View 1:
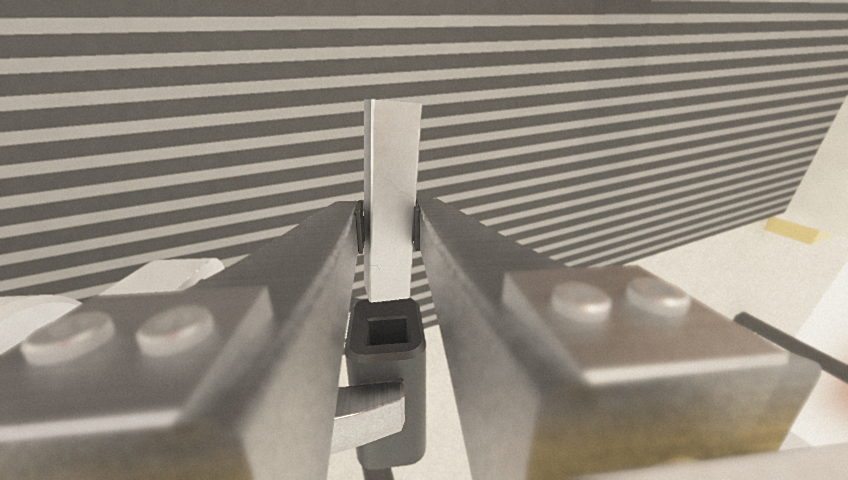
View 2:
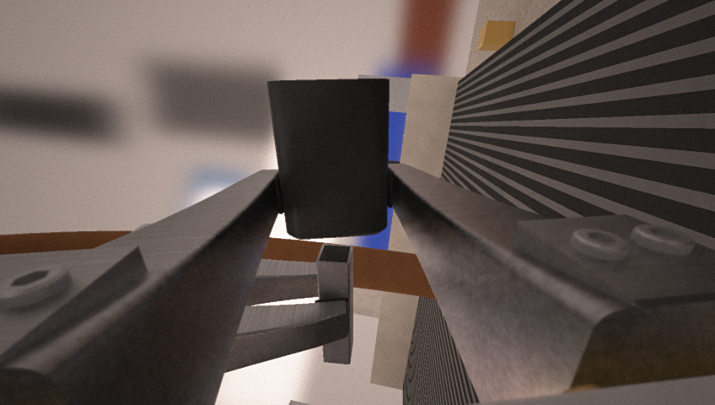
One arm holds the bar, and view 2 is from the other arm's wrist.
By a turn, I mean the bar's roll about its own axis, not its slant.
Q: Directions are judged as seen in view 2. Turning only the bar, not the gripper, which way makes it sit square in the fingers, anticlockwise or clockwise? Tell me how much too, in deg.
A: 11 degrees anticlockwise
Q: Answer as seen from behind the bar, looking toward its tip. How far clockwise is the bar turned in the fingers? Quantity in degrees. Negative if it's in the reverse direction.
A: -11
